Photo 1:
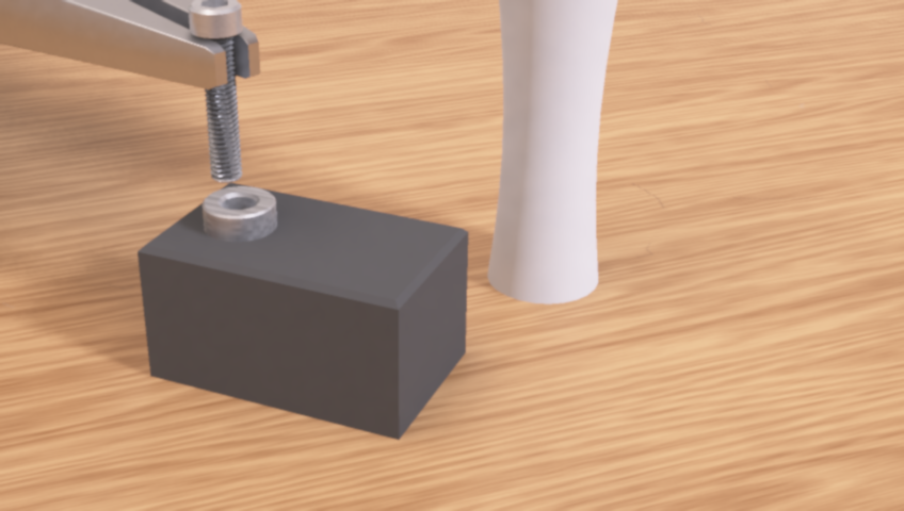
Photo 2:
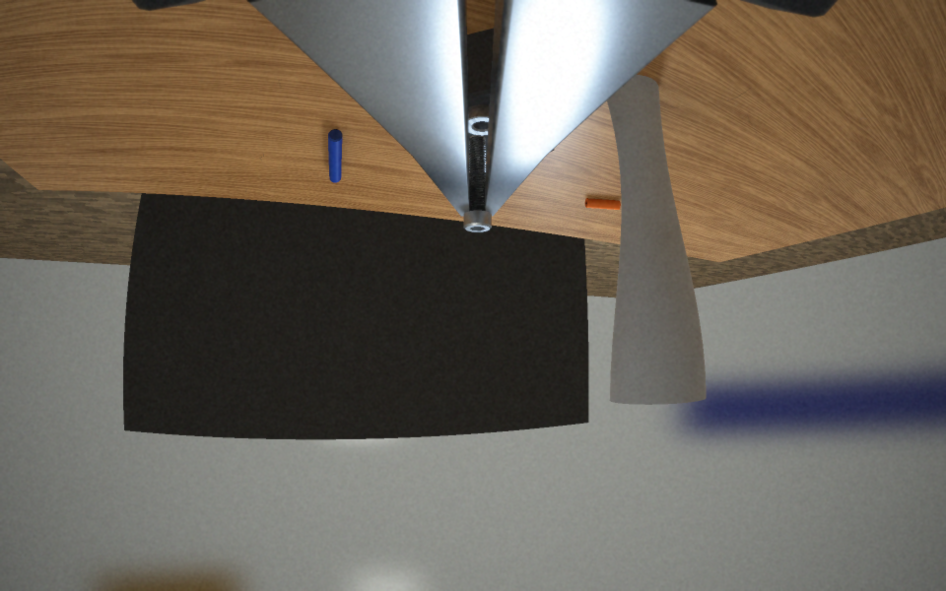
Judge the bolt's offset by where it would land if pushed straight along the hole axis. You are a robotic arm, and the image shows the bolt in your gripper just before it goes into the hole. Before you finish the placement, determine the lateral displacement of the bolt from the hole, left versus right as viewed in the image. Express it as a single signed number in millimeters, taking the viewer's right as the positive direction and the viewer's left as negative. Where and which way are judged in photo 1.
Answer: -2.0 mm
